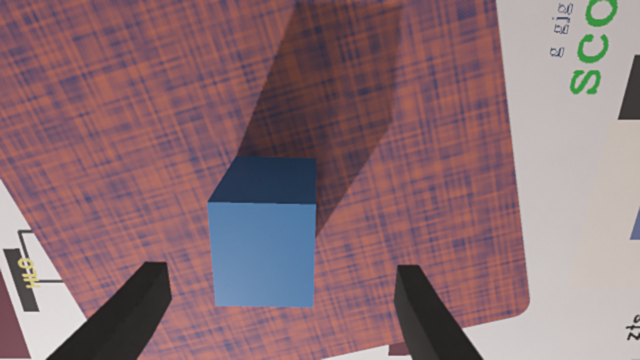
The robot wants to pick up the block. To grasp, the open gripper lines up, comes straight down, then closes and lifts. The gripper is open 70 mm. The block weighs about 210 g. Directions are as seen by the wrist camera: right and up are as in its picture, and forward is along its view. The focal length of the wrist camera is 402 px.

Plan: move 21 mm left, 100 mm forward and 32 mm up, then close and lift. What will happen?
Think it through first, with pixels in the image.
Open fingertips: (198, 178) and (323, 180)
Their height above the table: 41 mm
Way in: clear.
The fingers overlap it by 32 mm from their tips.
Width at the pads: 52 mm
Once gripped, the pads press on it head-on.
Weight: about 210 g
Center of mass: (270, 224), 29 mm horizontally from the middle of where it's gripped
The pads can hold that.
Answer: It's held firmly, and lifts cleanly.

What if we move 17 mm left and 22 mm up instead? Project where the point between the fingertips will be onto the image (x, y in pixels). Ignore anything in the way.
(226, 212)

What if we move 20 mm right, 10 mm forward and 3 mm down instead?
(346, 283)

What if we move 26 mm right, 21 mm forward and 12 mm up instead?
(358, 234)

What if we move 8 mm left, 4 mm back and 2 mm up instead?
(255, 279)

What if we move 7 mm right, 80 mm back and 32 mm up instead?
(277, 178)

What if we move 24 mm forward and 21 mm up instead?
(288, 210)

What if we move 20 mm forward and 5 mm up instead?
(288, 254)

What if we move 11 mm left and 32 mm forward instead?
(262, 262)
